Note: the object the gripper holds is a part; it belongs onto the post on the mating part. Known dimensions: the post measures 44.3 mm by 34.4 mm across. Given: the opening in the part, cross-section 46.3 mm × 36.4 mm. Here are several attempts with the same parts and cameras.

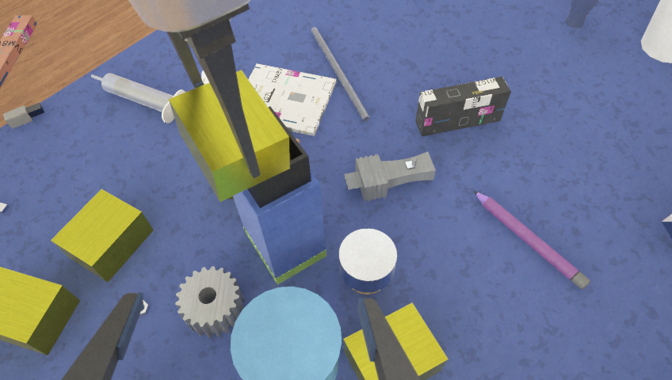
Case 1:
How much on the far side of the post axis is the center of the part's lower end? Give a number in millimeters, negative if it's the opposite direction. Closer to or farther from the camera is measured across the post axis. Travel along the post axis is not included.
-5.3
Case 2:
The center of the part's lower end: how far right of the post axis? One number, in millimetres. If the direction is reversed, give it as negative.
-16.1
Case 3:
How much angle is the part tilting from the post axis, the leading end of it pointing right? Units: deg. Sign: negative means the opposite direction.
-4
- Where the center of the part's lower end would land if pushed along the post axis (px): (235, 157)
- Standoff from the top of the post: 5.9 mm

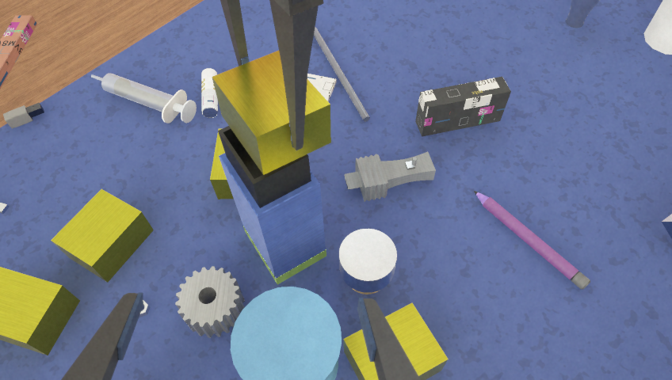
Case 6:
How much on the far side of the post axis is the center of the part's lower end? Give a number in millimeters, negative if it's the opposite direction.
0.4
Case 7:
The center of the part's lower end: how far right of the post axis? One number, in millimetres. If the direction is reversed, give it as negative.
8.6
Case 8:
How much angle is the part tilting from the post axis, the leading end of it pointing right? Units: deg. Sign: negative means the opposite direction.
-2
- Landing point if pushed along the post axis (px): (277, 139)
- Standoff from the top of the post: 9.1 mm

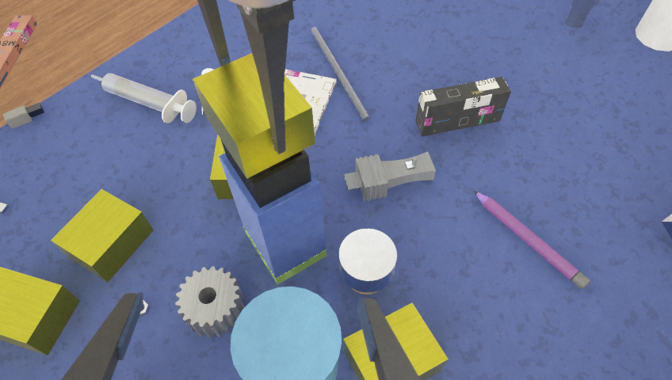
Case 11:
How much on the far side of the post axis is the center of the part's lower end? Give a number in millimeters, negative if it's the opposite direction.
0.0
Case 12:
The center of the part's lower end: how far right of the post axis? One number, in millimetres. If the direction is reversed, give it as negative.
0.0
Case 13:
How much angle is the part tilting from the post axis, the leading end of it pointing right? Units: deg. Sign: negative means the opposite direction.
0
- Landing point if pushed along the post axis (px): (262, 143)
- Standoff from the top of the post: 11.7 mm

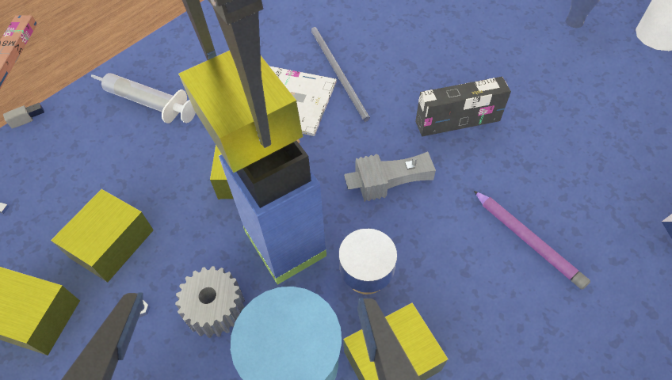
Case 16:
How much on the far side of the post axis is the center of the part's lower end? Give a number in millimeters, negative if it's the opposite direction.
3.3
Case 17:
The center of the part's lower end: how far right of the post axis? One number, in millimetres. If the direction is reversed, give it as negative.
-5.5
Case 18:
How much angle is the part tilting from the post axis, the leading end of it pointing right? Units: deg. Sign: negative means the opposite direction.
2
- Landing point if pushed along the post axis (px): (251, 140)
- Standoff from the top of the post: 14.9 mm

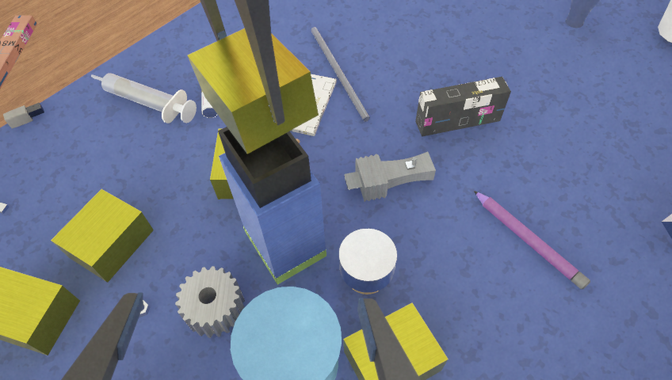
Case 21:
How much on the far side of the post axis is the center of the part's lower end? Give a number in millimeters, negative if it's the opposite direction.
1.1
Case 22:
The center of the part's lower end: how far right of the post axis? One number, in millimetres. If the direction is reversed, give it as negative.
3.1
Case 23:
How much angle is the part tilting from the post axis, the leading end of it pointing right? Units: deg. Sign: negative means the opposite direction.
4
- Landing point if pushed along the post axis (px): (267, 140)
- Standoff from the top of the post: 28.2 mm

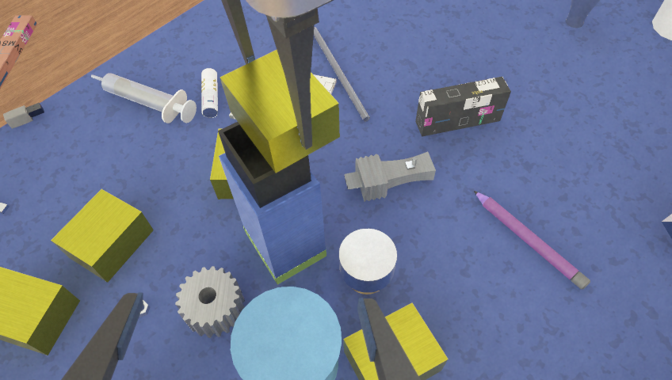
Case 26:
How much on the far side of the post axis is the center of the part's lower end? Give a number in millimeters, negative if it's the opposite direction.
4.6
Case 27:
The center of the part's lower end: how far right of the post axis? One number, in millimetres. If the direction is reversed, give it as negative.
14.0
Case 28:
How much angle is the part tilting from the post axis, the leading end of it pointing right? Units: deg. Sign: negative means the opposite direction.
1
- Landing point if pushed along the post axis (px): (285, 132)
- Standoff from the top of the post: 6.8 mm
